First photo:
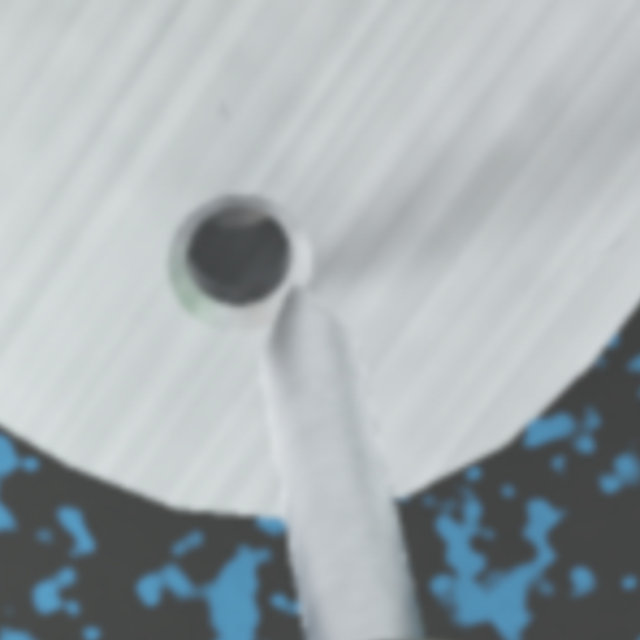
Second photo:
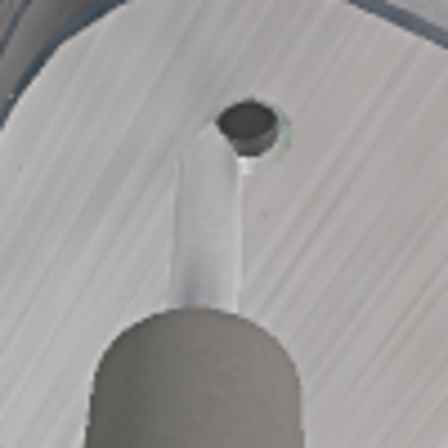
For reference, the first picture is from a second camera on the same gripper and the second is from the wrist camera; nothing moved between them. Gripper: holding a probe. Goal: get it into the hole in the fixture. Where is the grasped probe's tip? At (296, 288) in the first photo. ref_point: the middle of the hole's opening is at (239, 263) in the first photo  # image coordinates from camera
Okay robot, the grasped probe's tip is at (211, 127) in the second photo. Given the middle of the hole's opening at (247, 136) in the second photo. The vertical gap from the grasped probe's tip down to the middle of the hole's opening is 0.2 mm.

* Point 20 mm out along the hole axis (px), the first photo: (251, 432)
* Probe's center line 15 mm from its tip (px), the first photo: (327, 446)
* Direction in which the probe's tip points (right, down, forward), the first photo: [-0.04, -0.64, 0.77]
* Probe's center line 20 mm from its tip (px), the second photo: (205, 246)
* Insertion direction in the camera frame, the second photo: [-0.03, -0.64, 0.77]
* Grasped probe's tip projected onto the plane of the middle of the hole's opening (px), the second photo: (211, 126)
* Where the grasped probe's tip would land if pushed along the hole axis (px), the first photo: (295, 287)
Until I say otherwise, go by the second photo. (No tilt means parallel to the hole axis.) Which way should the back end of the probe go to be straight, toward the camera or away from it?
Away from the camera, by 7°.
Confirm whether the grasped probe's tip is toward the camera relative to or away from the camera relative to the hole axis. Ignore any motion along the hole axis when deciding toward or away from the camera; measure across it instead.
Toward
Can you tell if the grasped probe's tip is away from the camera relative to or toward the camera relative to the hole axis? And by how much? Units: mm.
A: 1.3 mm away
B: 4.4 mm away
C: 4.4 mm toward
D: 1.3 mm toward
D
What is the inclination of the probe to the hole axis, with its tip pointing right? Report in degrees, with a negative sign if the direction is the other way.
3
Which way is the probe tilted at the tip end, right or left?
Right
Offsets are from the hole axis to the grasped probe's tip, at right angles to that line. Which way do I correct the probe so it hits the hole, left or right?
right
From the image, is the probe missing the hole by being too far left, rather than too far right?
Yes
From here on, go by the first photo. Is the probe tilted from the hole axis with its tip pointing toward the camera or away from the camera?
Toward
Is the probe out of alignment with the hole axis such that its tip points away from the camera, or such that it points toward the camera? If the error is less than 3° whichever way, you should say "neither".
Toward
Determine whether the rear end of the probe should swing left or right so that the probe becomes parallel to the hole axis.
Left
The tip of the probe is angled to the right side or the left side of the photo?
It is angled to the left side.
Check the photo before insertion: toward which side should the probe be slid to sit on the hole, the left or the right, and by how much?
The left, 2.7 mm
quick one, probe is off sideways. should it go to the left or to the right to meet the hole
to the left
